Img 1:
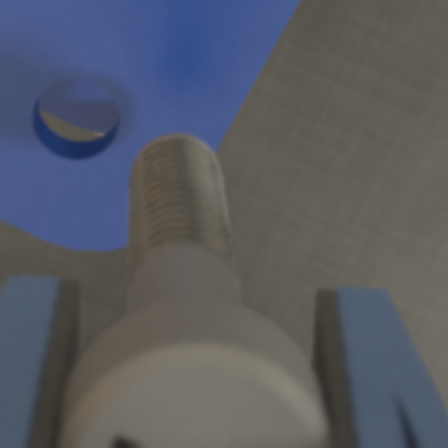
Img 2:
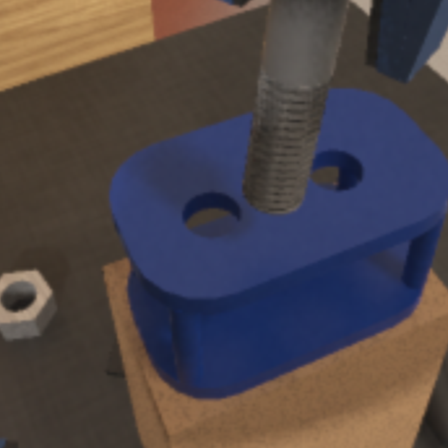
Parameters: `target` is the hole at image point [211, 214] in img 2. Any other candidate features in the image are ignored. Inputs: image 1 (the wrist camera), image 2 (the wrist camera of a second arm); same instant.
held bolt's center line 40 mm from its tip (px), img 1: [190, 410]

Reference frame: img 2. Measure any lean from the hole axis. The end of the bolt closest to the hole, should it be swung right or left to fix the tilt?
It should be swung right.

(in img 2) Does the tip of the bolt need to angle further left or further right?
Further right
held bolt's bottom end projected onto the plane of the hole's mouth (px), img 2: [270, 247]
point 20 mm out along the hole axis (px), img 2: [207, 132]
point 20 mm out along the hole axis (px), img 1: [52, 211]
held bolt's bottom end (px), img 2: [272, 192]
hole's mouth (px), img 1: [75, 119]
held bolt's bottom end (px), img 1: [175, 175]
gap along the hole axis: 13.7 mm
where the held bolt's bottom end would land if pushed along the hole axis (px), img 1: [179, 115]

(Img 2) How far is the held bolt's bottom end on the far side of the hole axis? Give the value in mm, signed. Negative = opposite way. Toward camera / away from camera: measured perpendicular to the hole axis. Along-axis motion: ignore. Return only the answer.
-7.1

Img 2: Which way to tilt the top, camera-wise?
Toward the camera.
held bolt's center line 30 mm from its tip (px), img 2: [303, 32]

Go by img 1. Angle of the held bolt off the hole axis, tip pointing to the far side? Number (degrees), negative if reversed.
6

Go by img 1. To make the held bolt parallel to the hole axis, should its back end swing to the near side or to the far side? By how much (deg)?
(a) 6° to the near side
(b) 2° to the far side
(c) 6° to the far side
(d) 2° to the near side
c
